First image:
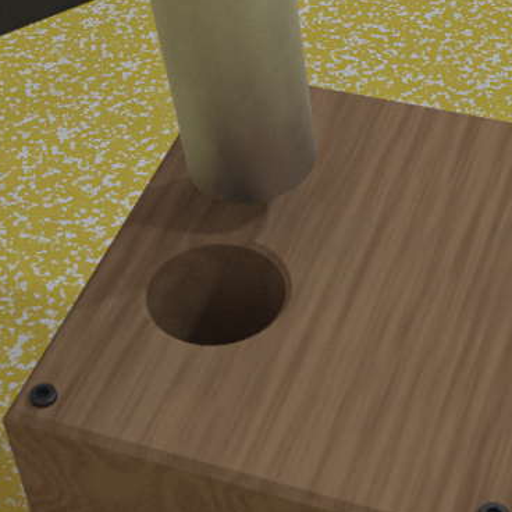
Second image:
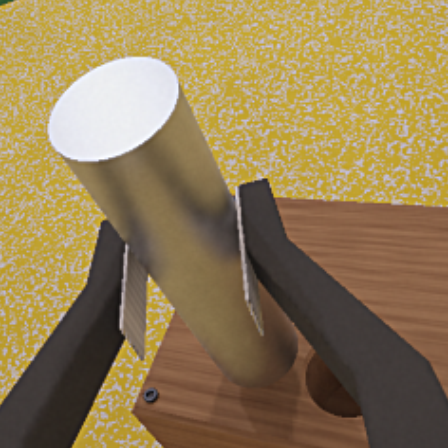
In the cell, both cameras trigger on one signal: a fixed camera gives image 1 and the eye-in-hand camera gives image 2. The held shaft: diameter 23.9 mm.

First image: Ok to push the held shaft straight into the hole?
Not yet. Tilt the held shaft's back end 4.8 deg to the right, pivoting on its tip. Move the held shaft 8.7 mm to the left and 23.2 mm nearer to the camera. Then push it straight in.
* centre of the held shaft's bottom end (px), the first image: (252, 159)
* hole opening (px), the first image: (215, 288)
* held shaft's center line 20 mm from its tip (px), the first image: (236, 70)
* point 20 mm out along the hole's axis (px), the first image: (206, 205)
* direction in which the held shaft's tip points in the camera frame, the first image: [0.15, 0.64, 0.75]
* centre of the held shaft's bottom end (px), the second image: (256, 348)
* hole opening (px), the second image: (349, 373)
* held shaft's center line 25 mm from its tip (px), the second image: (231, 305)
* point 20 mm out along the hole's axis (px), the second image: (337, 336)
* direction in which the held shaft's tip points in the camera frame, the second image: [0.30, 0.55, 0.78]
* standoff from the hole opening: 9.4 mm
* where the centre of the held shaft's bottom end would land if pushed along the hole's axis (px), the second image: (264, 364)
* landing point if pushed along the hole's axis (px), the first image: (254, 197)
